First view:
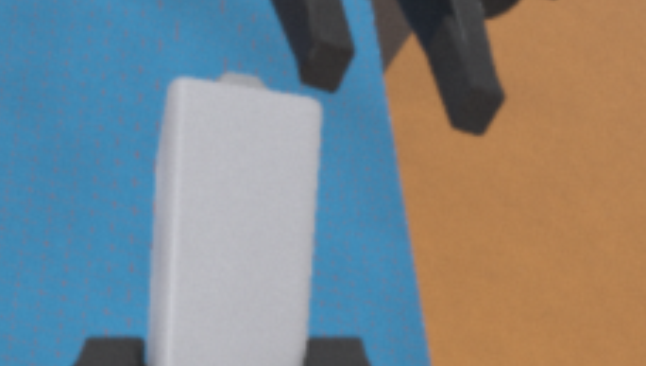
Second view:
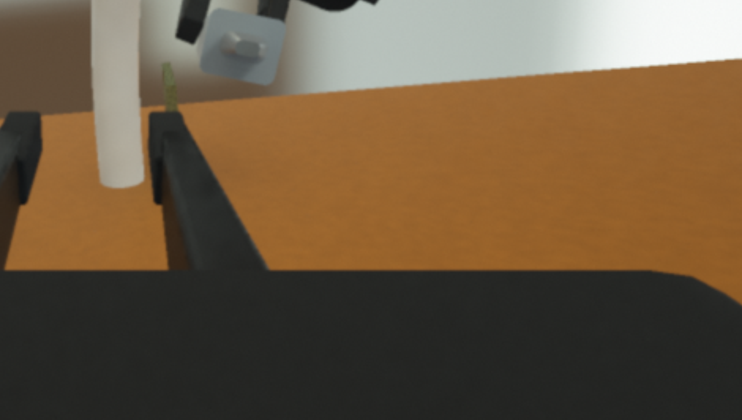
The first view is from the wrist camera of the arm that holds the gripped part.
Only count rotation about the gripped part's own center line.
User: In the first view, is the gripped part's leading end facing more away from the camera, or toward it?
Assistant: away
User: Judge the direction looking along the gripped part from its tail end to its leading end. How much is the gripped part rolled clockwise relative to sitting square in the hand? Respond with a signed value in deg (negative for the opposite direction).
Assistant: 10.8
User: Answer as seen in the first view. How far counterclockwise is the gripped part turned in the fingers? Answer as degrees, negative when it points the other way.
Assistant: -10.8
